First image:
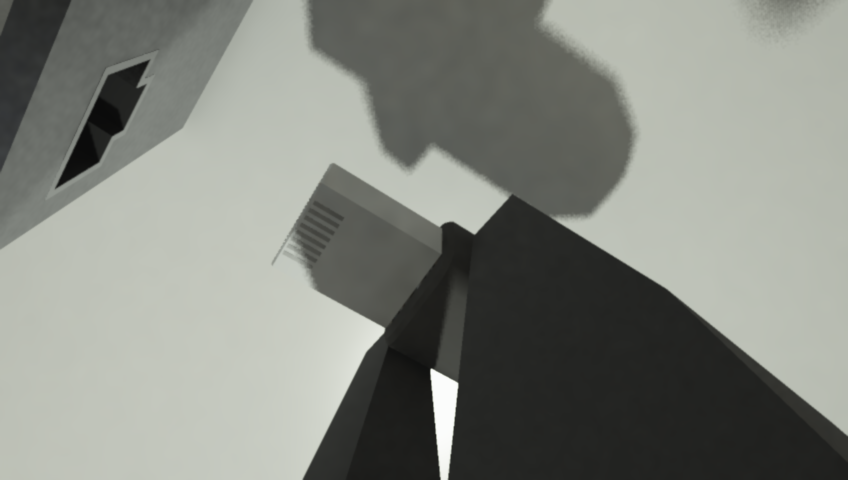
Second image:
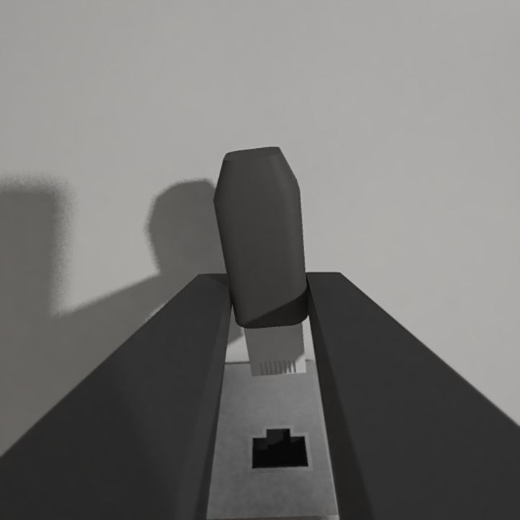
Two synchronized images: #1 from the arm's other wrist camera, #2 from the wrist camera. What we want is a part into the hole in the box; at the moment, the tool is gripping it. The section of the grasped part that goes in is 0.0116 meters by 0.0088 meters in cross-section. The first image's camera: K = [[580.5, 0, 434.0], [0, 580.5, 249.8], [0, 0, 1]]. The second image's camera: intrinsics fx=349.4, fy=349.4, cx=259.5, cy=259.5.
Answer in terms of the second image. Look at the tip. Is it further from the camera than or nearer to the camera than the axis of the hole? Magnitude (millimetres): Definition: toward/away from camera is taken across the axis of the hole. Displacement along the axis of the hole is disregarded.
Further, 8 mm
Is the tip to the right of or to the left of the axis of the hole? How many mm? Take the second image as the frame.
Right, 1 mm
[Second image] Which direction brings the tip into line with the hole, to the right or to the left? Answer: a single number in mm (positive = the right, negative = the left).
-1
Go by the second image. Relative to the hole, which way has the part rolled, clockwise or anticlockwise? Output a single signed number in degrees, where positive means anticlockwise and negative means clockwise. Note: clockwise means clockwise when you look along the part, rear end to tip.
-1
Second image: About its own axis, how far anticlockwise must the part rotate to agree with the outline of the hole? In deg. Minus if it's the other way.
+1
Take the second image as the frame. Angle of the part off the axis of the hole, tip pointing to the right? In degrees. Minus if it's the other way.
+4
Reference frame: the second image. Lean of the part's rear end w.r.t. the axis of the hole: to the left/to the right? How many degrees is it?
Left, 4°
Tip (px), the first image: [301, 212]
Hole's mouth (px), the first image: [102, 123]
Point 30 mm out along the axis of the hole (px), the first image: [378, 297]
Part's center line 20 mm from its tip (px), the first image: [451, 299]
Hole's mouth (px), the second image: [279, 451]
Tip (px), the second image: [278, 364]
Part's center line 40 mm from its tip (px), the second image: [256, 188]
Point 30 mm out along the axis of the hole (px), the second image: [274, 350]
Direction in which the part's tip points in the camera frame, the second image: [0.12, 0.88, 0.46]
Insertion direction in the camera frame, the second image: [0.05, 0.89, 0.46]
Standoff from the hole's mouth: 19 mm
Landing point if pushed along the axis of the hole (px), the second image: [280, 421]
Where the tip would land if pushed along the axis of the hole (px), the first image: [140, 108]
